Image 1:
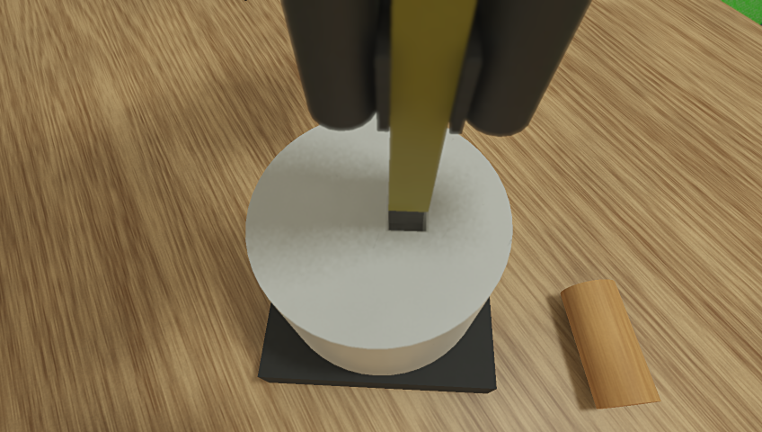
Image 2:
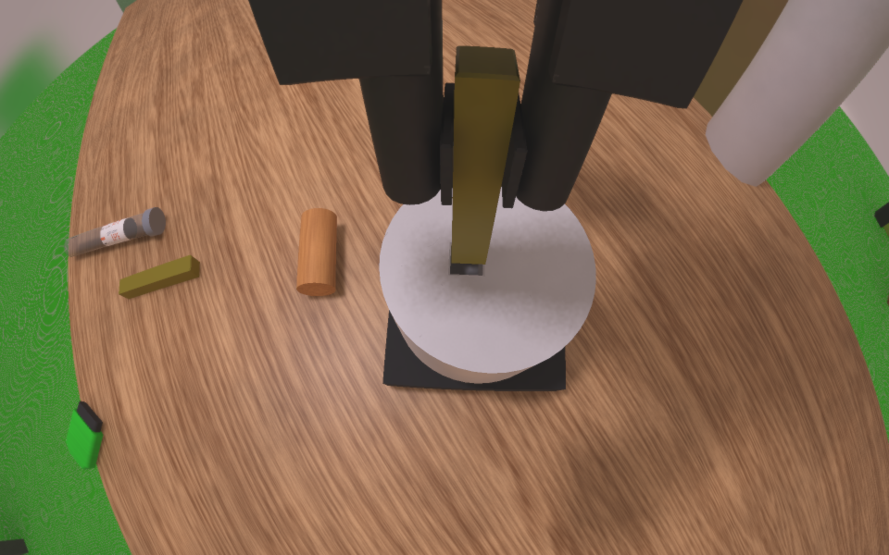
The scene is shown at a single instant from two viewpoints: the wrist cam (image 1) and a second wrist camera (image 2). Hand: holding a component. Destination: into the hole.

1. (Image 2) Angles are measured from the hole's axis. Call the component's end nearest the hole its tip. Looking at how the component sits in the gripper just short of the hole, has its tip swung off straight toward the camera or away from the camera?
Its tip has swung 4° toward the camera.
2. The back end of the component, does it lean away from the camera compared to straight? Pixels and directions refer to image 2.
Yes
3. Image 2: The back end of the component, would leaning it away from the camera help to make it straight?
No
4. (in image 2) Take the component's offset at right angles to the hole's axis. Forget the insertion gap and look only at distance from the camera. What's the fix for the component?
Move it away from the camera.
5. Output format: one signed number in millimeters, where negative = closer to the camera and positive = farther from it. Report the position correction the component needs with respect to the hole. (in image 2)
0.7
